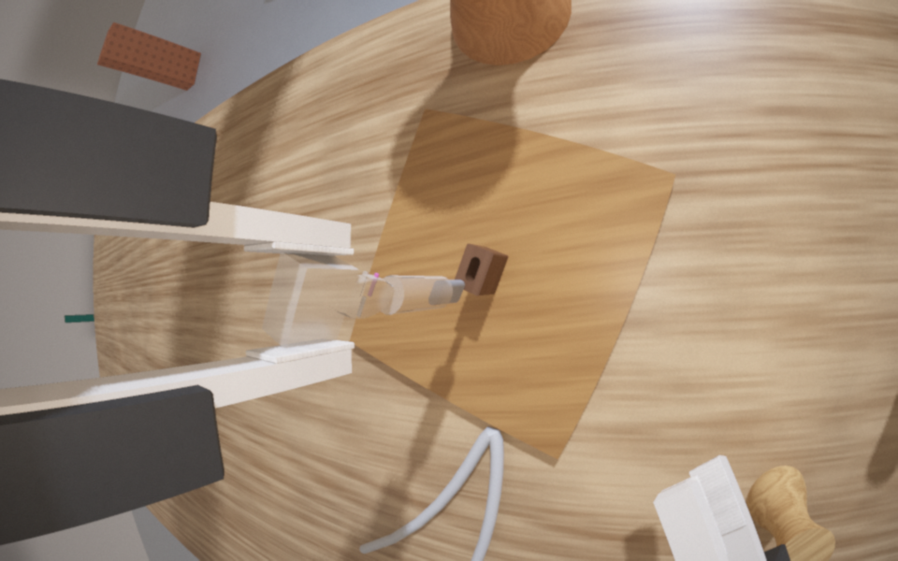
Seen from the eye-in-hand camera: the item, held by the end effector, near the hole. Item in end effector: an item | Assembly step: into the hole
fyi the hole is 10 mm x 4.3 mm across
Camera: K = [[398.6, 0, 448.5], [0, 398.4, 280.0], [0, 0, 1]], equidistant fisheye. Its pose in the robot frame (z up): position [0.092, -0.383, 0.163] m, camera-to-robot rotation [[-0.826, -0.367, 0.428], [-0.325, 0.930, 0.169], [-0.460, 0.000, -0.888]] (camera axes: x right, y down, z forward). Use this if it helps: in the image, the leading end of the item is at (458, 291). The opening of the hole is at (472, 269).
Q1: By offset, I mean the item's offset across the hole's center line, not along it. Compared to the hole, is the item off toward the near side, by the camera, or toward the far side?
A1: Toward the far side, 5.9 mm.
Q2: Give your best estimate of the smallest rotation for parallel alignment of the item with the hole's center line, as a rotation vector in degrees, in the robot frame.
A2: [0, 0, 0]
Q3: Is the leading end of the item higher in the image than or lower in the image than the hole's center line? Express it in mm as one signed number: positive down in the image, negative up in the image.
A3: +8.5
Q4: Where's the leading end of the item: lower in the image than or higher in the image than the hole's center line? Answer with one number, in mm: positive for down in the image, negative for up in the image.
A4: +8.5
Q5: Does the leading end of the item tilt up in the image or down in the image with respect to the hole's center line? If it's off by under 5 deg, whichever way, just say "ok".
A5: ok
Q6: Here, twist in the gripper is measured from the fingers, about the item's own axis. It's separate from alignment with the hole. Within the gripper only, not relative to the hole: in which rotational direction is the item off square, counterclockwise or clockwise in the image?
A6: Clockwise
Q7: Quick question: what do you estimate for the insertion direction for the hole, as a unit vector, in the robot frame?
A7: [0.00, 0.00, -1.00]
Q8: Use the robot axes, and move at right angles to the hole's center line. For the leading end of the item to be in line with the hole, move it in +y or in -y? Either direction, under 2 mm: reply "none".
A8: -y
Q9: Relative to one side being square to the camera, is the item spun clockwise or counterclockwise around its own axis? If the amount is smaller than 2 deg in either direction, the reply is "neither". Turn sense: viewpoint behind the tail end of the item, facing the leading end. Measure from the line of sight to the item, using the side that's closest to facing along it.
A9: clockwise
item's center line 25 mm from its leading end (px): (425, 293)
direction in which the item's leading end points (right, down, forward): [0.47, 0.00, 0.88]
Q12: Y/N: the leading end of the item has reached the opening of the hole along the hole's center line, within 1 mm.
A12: yes
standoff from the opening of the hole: 0.2 mm
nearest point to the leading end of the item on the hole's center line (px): (472, 269)
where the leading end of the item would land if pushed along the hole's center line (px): (458, 291)
